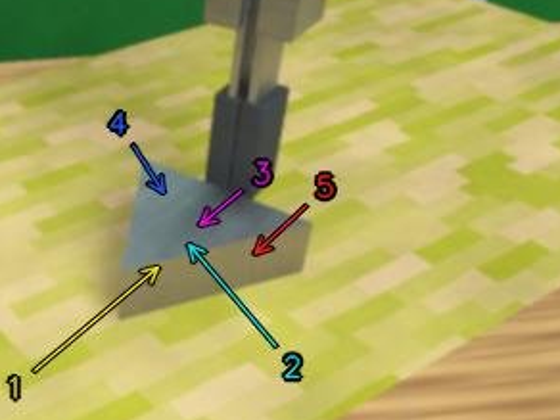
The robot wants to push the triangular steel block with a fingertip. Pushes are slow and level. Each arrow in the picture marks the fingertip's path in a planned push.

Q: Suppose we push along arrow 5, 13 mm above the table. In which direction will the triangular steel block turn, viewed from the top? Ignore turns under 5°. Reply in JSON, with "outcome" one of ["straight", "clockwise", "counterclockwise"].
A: {"outcome": "clockwise"}
